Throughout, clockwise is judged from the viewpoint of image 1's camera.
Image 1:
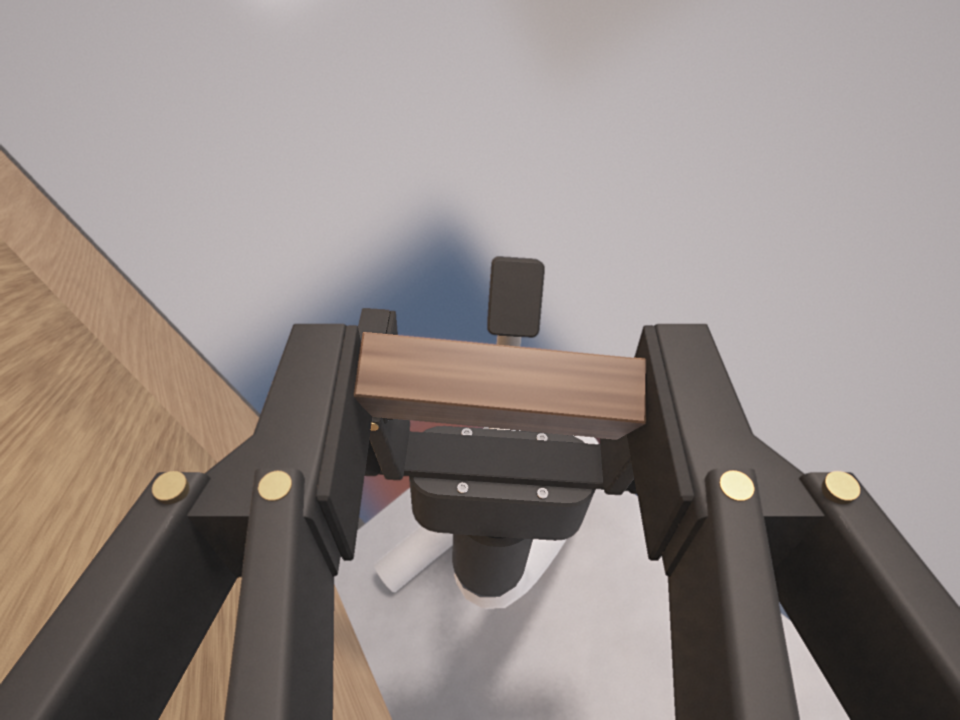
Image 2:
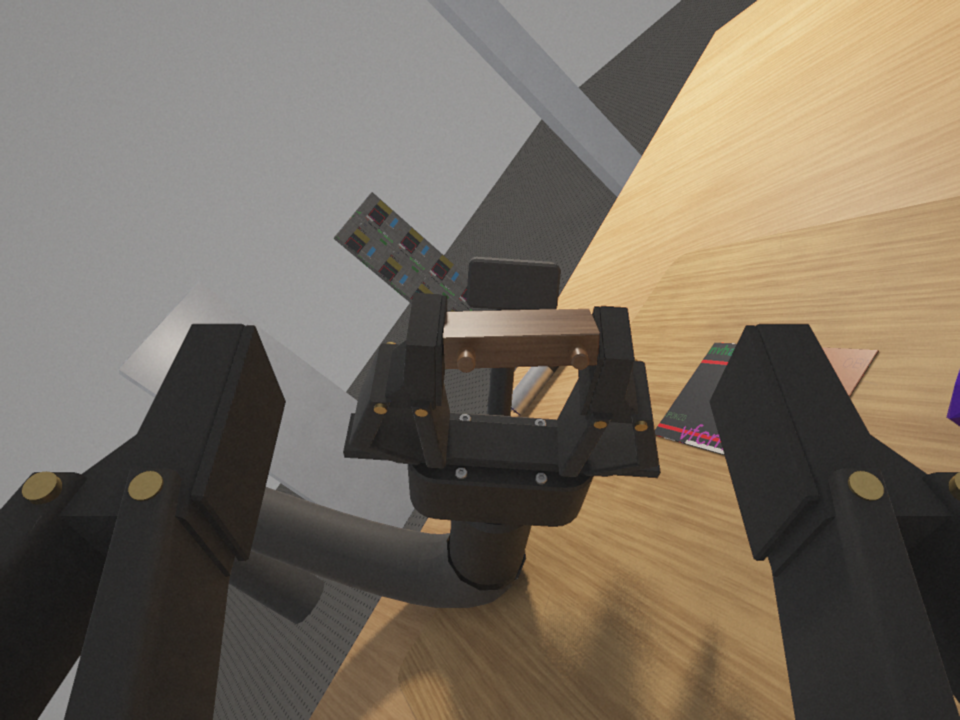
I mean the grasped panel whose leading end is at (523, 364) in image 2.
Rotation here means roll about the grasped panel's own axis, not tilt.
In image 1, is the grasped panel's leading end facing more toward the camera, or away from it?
Away
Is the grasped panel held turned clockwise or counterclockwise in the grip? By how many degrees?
5° clockwise
